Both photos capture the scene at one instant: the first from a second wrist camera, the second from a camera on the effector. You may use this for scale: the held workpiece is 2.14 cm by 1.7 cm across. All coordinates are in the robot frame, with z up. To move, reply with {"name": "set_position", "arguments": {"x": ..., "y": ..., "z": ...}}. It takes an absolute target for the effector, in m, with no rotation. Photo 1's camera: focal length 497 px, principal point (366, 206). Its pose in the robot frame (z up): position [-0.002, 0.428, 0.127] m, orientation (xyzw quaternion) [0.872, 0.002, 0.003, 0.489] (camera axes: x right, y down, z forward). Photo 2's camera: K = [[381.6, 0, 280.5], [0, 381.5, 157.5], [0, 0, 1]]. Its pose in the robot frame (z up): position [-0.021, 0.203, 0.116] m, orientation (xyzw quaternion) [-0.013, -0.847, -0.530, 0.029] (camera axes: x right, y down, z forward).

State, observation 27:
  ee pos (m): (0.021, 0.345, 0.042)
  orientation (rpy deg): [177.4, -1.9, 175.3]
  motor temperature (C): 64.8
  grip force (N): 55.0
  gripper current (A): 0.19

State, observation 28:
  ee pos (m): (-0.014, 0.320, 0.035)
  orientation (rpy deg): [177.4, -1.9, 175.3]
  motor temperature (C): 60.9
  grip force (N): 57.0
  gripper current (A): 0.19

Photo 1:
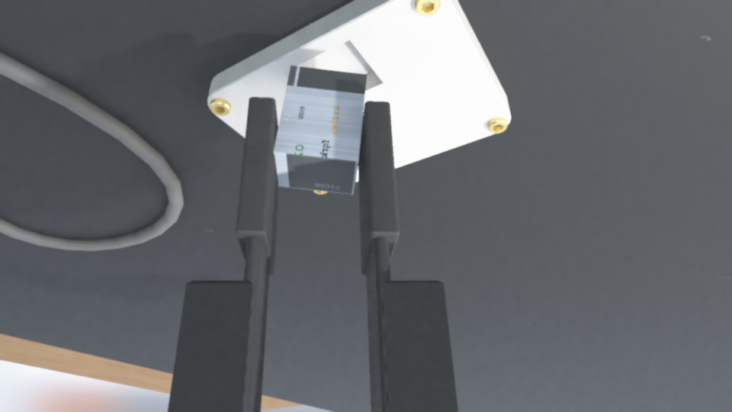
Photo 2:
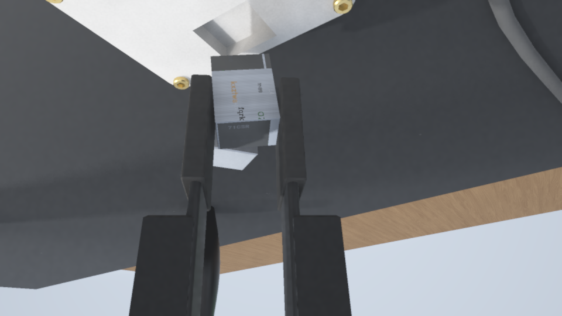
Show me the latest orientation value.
[177.4, -1.9, 175.3]

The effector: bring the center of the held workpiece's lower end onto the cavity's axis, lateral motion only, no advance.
{"name": "set_position", "arguments": {"x": -0.013, "y": 0.313, "z": 0.035}}

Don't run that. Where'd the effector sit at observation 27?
(0.021, 0.345, 0.042)
